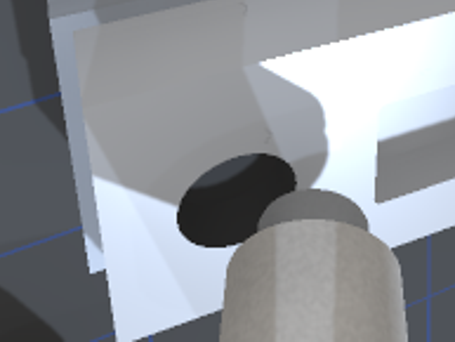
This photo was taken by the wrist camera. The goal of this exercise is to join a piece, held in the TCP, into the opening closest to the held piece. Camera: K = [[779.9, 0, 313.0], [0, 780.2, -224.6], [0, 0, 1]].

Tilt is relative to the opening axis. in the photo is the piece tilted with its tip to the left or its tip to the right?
right

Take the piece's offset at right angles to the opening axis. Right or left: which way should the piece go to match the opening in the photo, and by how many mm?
Left, 8.3 mm

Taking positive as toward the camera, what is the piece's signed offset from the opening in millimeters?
-2.5 mm
